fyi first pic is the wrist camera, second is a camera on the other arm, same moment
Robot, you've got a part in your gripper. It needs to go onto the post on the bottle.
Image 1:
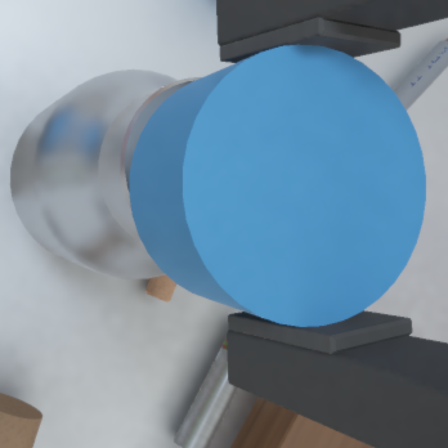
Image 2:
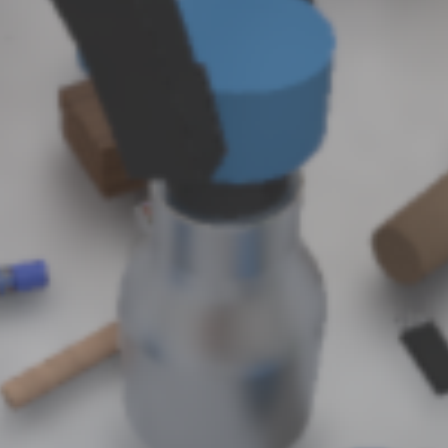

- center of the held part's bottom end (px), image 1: x=237, y=187
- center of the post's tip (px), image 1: x=207, y=165
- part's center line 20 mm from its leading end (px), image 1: x=300, y=184
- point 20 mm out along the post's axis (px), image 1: x=258, y=160
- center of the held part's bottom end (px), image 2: x=235, y=122
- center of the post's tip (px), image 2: x=227, y=174
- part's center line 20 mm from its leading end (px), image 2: x=238, y=47
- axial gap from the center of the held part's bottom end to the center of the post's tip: 11.7 mm
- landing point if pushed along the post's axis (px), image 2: x=234, y=162
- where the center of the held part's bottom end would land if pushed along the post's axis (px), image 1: x=209, y=188

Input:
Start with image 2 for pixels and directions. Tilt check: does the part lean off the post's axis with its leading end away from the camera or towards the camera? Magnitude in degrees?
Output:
0.0°

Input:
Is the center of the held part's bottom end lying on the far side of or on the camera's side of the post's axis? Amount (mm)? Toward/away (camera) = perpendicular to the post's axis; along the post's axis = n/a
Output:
far side, 4.0 mm

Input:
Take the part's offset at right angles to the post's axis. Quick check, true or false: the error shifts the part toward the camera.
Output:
False
